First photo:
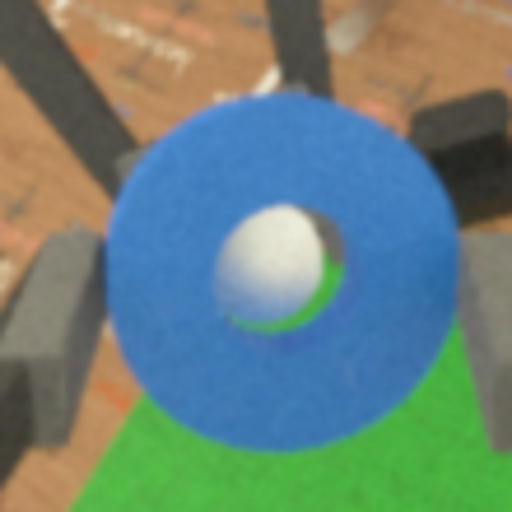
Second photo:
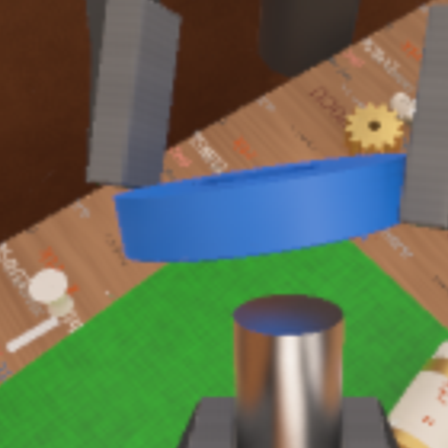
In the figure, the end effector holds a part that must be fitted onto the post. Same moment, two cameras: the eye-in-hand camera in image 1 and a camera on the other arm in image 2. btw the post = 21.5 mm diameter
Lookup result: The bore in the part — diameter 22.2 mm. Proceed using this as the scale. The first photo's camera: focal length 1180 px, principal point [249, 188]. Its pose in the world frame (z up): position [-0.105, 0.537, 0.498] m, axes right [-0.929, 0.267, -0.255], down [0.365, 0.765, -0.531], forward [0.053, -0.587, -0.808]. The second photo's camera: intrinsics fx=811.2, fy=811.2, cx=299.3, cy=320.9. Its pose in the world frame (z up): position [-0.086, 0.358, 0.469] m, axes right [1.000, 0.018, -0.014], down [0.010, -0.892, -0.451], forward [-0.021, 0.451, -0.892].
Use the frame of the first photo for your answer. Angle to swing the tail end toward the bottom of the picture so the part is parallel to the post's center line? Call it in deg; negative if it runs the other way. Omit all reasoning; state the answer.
-5
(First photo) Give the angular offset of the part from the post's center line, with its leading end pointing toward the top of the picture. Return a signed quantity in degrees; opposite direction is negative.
5
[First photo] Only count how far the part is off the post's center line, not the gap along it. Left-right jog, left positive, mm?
2.8 mm
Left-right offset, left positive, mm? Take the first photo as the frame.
-2.8 mm
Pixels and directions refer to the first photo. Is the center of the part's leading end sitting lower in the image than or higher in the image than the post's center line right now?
higher
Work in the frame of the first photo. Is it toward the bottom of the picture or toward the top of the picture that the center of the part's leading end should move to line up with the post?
down
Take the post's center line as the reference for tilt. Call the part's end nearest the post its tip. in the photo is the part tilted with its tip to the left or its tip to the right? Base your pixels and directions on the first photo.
left
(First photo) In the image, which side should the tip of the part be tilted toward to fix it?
Right
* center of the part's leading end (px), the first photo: [274, 263]
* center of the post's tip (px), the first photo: [258, 261]
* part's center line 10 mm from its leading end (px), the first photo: [287, 279]
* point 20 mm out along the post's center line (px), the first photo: [256, 281]
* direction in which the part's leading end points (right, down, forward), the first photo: [-0.17, -0.18, 0.97]
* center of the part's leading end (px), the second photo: [269, 232]
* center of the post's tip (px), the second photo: [288, 313]
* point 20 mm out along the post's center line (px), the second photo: [287, 212]
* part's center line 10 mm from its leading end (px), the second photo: [260, 177]
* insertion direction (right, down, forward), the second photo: [0.00, 0.92, 0.38]
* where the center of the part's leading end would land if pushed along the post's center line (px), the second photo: [270, 315]
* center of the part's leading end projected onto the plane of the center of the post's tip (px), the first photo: [274, 247]
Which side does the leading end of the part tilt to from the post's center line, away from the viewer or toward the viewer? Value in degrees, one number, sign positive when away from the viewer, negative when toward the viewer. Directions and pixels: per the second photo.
-9
